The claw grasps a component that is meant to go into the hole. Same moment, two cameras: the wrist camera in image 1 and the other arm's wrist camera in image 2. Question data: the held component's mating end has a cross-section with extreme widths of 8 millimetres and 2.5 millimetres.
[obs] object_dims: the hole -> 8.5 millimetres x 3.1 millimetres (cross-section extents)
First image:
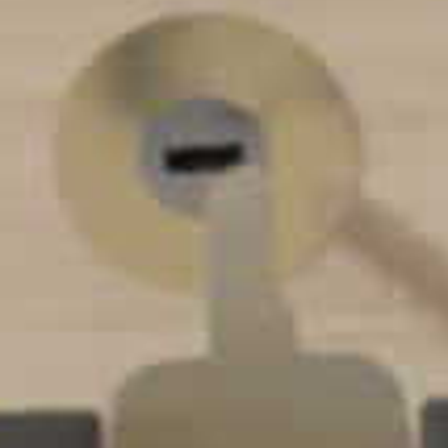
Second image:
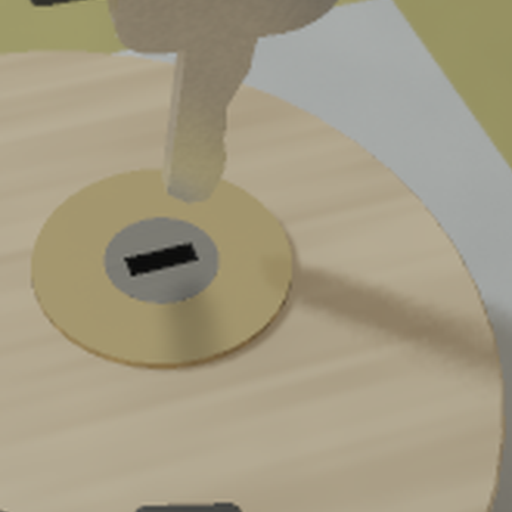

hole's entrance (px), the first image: (204, 158)
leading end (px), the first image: (248, 177)
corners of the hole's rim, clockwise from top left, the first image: (162, 147), (244, 142), (246, 170), (164, 174)
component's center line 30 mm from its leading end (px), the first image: (257, 373)
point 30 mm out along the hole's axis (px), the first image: (197, 279)
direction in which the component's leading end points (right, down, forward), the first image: [-0.09, -0.46, 0.88]
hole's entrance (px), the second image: (161, 259)
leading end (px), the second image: (195, 193)
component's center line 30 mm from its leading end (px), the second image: (220, 29)
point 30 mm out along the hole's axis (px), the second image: (160, 70)
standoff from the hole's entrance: 8.9 mm
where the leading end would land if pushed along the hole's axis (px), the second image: (194, 244)
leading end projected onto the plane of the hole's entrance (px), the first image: (247, 146)
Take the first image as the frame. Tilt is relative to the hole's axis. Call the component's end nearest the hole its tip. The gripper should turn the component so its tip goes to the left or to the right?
So the tip goes to the right.
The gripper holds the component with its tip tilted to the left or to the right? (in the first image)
The tip is tilted to the left.
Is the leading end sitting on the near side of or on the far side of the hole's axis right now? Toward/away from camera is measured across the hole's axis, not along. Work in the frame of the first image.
near side
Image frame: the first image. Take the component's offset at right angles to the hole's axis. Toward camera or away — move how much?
1.5 mm away from the camera.
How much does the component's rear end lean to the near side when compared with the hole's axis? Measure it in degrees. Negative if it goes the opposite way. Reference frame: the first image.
-12
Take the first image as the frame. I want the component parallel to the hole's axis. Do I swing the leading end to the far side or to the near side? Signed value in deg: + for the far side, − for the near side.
12
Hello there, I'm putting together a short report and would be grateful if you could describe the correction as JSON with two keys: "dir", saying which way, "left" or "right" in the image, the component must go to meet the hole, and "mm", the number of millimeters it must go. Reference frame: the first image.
{"dir": "left", "mm": 4.4}
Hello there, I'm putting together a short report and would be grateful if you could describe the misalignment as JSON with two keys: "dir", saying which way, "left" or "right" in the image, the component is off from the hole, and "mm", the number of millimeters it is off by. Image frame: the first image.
{"dir": "right", "mm": 4.4}
